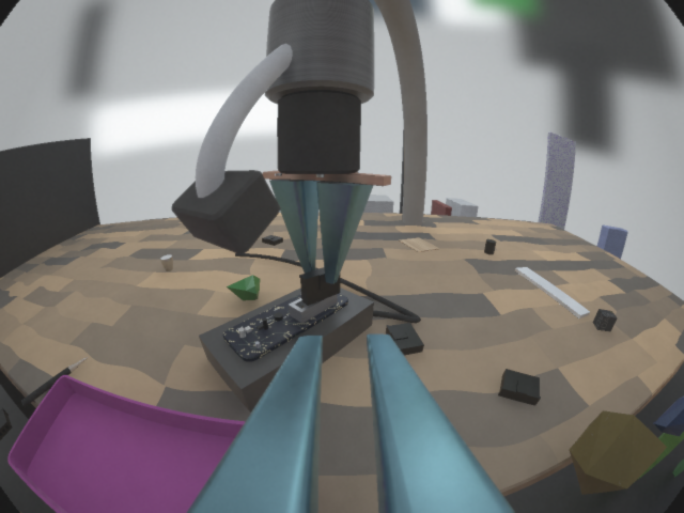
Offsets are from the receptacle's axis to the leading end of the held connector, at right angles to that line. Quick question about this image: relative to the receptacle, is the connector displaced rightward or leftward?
It's displaced rightward.
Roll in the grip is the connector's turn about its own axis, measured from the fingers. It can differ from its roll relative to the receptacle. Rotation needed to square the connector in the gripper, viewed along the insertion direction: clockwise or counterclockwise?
Counterclockwise
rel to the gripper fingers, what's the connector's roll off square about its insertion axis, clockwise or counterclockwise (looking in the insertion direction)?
clockwise
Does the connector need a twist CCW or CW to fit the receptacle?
It needs a 10° twist CCW.
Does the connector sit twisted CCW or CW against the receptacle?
It sits twisted 10° CW.
